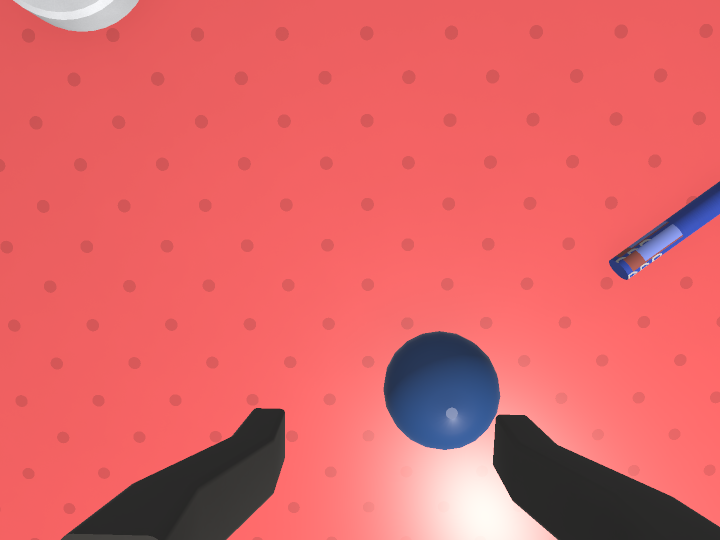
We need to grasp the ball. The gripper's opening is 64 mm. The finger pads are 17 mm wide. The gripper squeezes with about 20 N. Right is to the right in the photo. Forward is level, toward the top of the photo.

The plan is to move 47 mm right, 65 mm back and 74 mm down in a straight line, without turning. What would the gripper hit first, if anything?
Nothing
